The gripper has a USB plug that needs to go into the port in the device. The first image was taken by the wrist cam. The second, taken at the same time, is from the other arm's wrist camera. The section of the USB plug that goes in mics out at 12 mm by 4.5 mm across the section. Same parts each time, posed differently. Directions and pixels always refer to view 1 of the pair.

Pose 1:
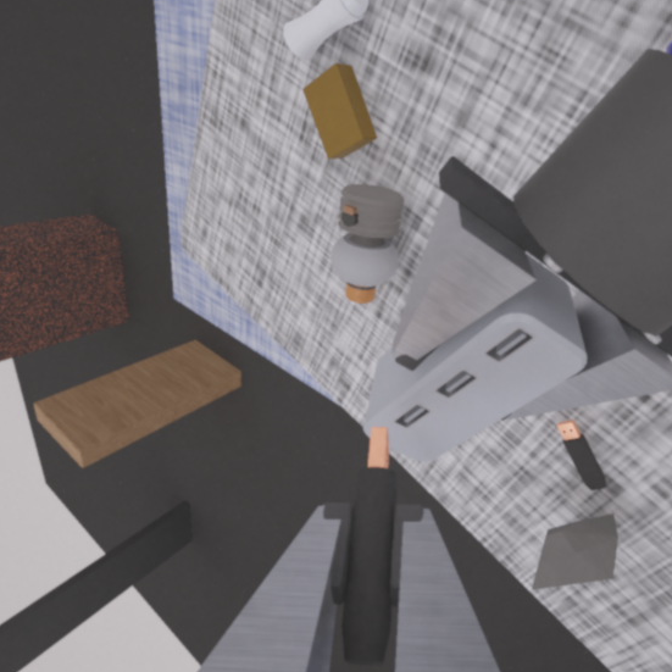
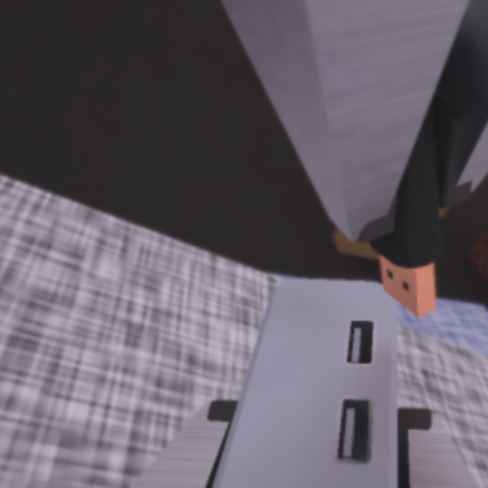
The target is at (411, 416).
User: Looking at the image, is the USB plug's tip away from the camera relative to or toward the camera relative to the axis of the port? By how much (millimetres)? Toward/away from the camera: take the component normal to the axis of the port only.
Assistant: toward, 4.6 mm
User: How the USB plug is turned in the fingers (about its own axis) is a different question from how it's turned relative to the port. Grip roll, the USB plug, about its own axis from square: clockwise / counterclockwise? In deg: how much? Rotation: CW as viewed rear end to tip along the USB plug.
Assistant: counterclockwise, 0.1 degrees

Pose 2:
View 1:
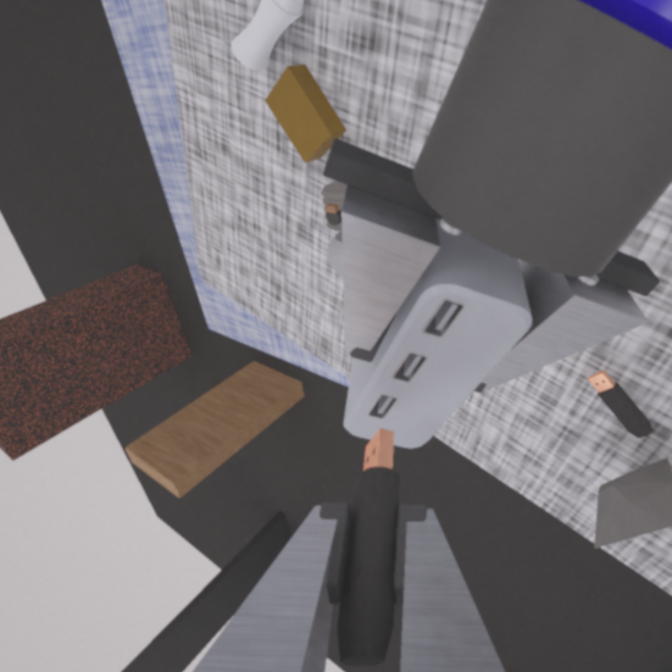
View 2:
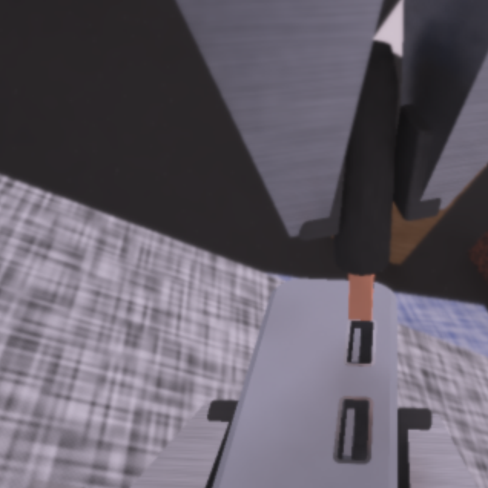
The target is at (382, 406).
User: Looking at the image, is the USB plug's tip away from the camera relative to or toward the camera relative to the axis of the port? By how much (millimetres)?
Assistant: 0.0 mm
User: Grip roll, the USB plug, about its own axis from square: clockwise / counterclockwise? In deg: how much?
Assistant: clockwise, 23.0 degrees

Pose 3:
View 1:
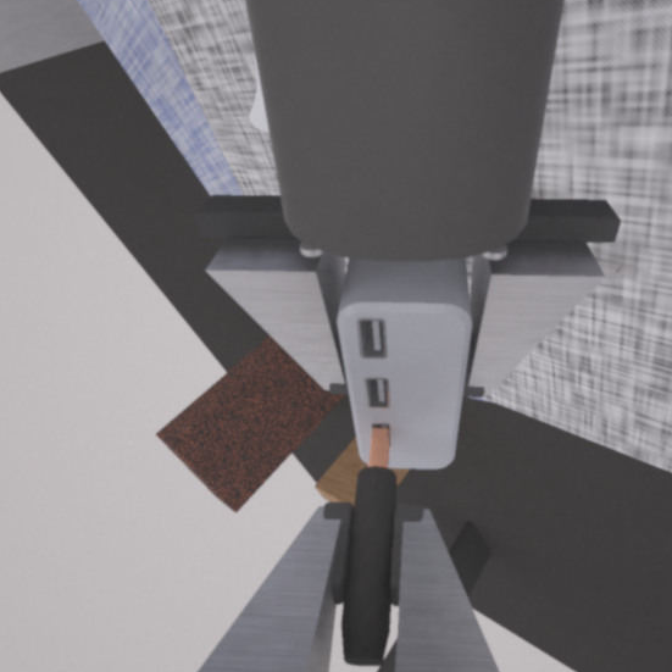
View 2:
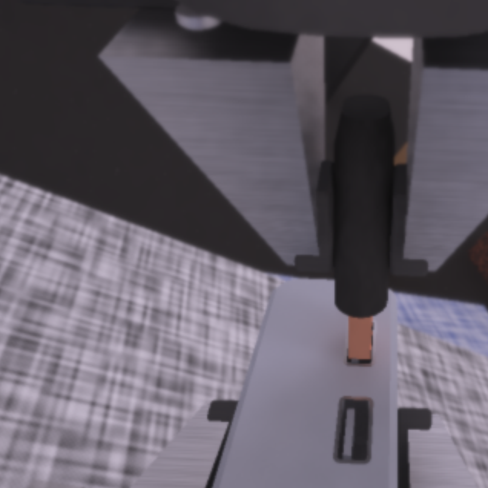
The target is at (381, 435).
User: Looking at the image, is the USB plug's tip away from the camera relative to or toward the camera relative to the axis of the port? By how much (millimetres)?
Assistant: 0.0 mm
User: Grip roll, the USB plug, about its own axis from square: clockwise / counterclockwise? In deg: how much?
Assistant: 0.0 degrees

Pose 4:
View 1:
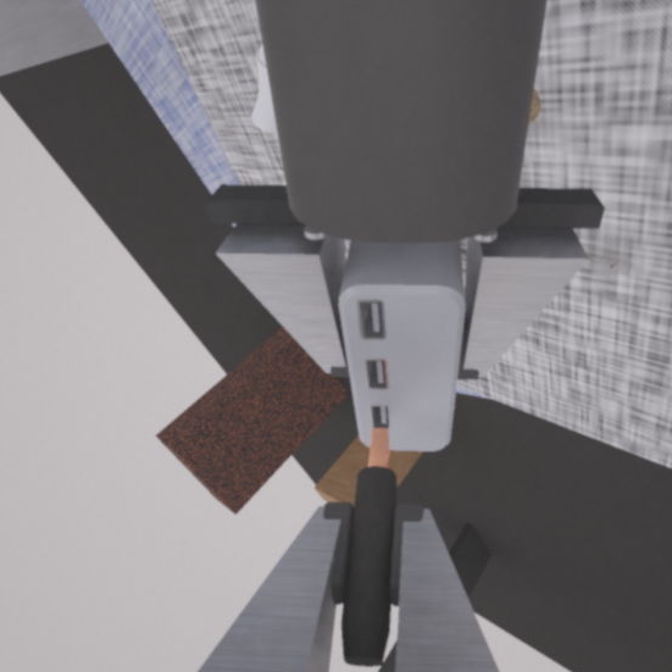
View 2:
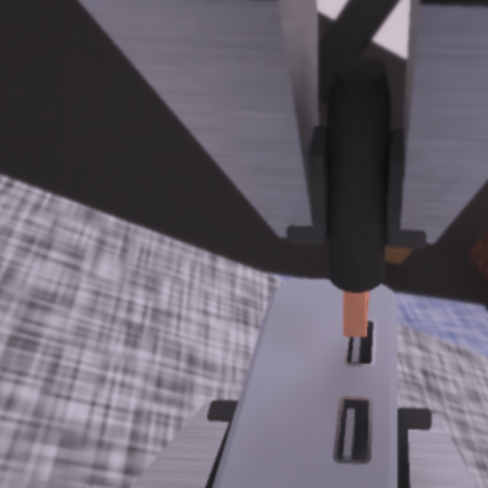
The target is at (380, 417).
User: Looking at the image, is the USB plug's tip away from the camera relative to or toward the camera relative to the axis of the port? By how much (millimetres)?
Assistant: toward, 1.5 mm
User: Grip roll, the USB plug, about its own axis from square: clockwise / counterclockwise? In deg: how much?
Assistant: 0.0 degrees

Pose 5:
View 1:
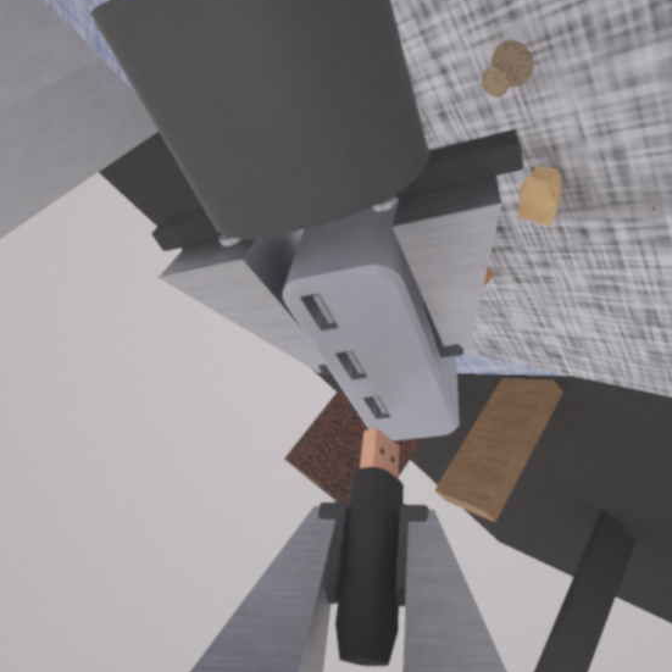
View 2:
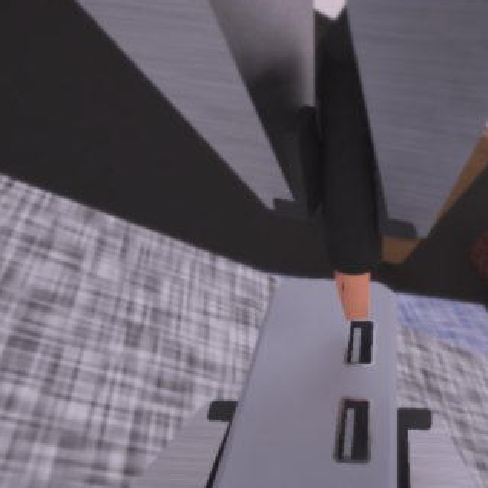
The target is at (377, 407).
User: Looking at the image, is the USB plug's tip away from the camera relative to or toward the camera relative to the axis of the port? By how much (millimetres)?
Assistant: away, 0.2 mm
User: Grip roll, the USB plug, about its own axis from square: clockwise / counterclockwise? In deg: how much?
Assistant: counterclockwise, 31.2 degrees
